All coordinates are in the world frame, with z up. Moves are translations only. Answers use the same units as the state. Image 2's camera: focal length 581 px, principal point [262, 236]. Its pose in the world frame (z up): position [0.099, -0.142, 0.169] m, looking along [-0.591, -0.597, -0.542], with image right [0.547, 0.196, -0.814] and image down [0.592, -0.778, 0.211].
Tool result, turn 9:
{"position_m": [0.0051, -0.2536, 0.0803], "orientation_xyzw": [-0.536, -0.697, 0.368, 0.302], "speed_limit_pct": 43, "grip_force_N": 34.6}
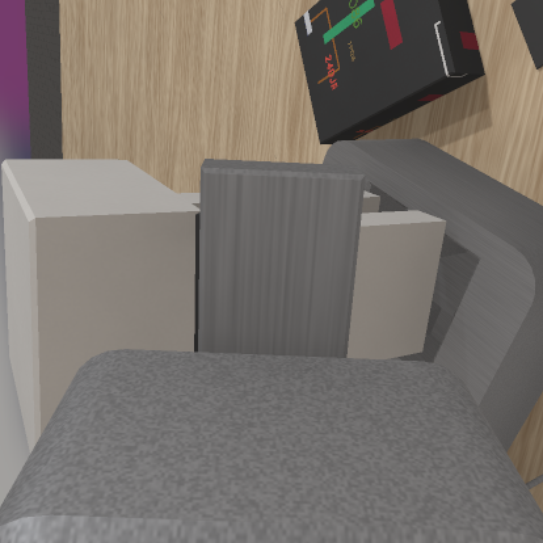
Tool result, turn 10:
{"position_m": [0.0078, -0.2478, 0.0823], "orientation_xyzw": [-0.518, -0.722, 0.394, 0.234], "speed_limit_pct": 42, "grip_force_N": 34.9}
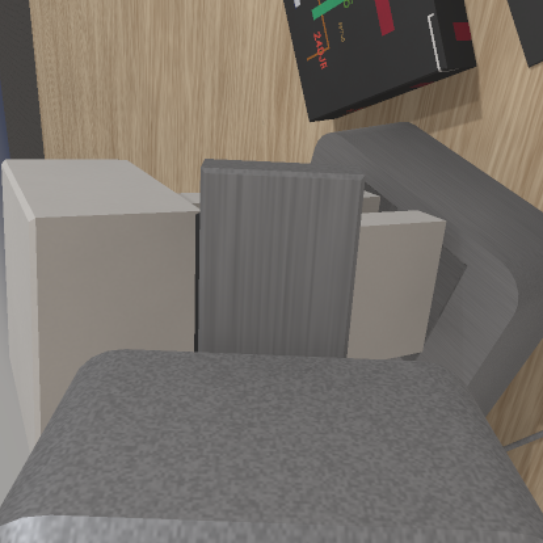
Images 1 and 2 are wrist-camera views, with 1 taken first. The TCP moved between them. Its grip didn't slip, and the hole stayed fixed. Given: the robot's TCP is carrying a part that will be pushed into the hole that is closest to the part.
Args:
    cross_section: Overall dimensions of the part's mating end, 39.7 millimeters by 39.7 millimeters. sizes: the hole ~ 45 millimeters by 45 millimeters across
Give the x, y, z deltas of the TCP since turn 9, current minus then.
[0.0027, 0.0058, 0.0020]
